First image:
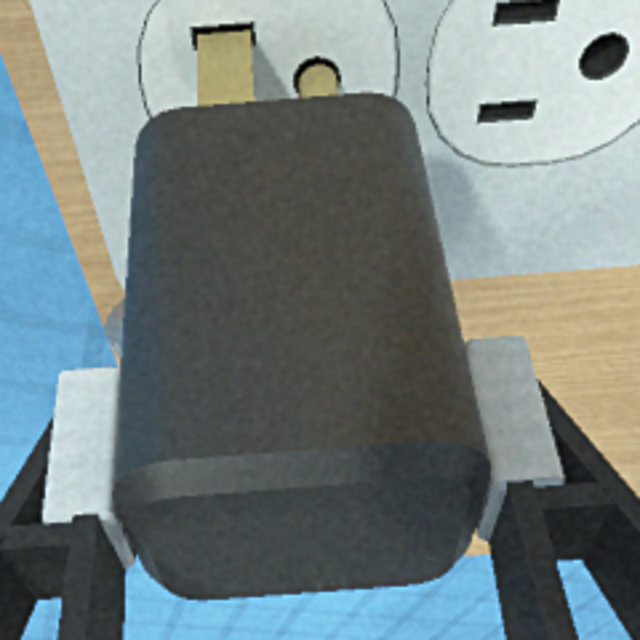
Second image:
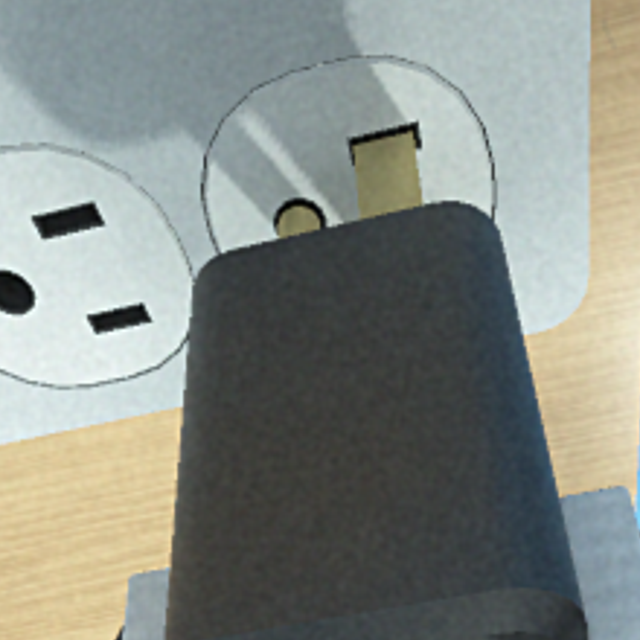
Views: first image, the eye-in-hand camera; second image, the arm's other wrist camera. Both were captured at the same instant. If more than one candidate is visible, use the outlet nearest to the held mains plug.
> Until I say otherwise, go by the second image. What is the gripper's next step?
It's lined up and straight, so slide it straight in.
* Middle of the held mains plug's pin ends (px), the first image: [271, 85]
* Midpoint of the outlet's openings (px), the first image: [270, 84]
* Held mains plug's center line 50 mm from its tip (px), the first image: [294, 399]
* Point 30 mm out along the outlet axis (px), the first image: [282, 249]
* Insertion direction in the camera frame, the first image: [-0.06, -0.86, 0.51]
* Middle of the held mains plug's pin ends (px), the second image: [350, 213]
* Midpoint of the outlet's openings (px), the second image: [350, 212]
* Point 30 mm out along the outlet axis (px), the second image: [364, 395]
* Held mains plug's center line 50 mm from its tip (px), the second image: [375, 559]
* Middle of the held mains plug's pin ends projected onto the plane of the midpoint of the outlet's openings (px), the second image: [350, 212]
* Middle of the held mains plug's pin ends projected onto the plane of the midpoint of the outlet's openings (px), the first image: [271, 84]
